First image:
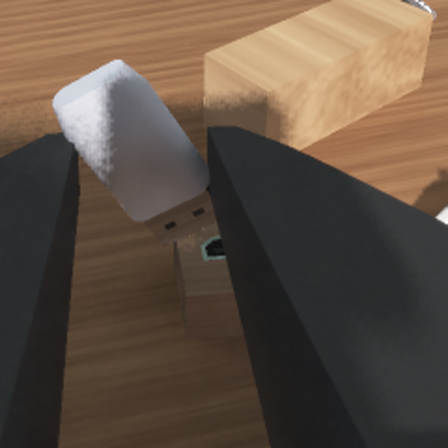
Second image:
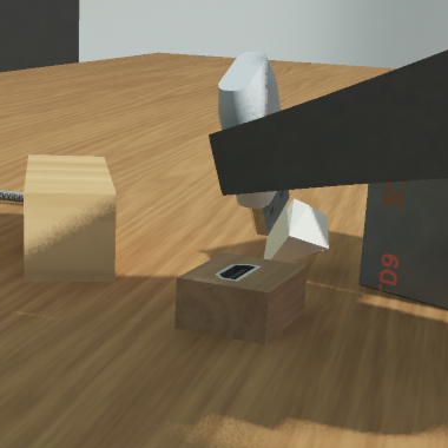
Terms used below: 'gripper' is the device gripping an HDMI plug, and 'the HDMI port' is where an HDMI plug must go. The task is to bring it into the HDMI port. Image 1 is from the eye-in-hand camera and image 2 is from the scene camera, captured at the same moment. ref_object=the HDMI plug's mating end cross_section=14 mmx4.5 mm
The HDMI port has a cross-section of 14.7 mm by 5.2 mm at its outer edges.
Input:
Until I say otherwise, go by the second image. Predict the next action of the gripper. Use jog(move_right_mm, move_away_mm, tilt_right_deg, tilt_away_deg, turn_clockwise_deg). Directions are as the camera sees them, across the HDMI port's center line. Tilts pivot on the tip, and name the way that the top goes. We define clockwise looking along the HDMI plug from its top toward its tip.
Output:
jog(-7.3, 15.0, 12, 27, -2)
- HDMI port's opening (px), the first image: [238, 246]
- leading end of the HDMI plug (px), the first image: [194, 225]
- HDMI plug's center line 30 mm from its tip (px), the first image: [112, 117]
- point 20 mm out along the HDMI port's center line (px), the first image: [242, 174]
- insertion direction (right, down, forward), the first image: [0.04, 0.85, 0.53]
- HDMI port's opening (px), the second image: [236, 271]
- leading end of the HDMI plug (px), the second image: [270, 215]
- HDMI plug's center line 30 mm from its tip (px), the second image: [249, 105]
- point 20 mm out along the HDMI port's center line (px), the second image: [241, 192]
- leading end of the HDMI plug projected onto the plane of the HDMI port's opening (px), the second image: [265, 290]
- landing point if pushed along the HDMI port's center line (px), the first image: [193, 290]
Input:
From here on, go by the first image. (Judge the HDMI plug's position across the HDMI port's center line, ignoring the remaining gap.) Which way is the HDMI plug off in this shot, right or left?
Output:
It's off to the left.
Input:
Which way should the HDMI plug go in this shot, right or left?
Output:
It should go right.
